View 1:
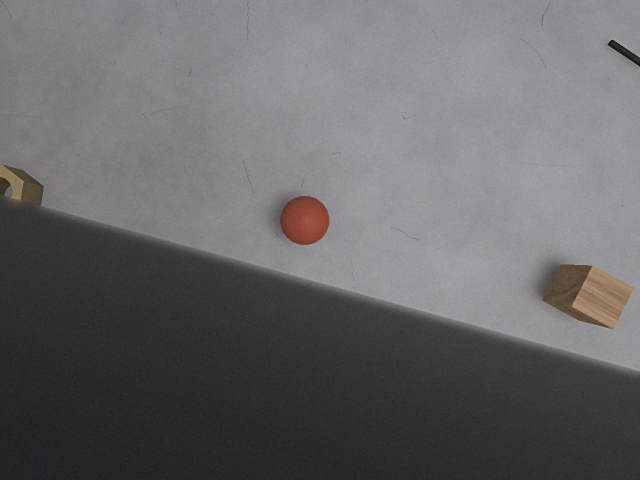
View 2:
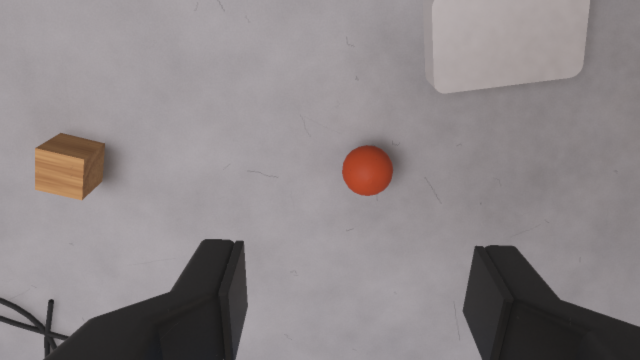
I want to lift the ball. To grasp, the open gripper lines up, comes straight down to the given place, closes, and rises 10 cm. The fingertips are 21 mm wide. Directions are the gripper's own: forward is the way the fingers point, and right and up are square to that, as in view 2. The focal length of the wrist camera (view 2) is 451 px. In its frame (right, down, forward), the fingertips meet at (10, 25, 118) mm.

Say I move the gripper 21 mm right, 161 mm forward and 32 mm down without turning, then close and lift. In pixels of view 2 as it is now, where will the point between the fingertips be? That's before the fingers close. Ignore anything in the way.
(371, 160)

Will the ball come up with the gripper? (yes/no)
yes

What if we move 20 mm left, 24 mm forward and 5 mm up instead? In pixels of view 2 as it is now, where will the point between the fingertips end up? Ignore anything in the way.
(289, 212)
